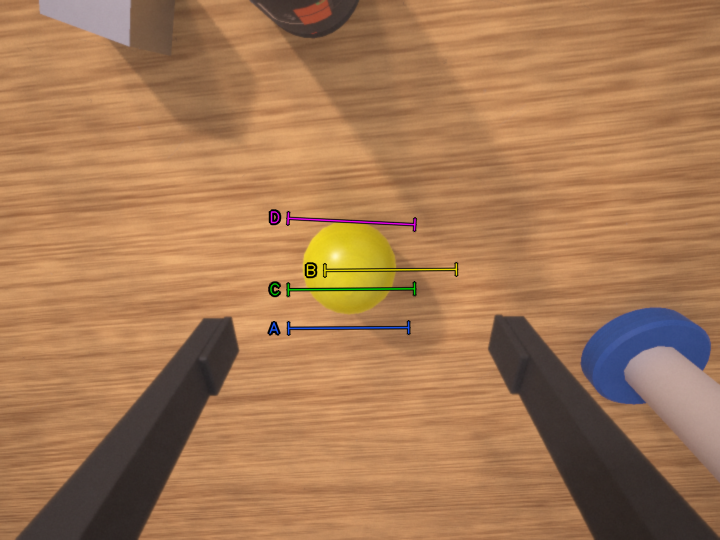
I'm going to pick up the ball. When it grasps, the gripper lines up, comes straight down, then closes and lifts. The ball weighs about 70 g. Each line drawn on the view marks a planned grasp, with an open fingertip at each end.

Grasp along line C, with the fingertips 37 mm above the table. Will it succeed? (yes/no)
yes
